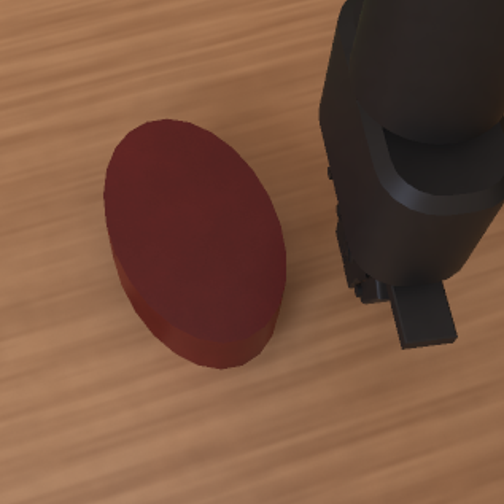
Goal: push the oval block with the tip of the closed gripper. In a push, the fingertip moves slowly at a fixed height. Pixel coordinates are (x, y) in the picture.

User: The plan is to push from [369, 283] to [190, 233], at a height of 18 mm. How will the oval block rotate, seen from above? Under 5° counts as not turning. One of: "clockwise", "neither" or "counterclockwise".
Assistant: neither
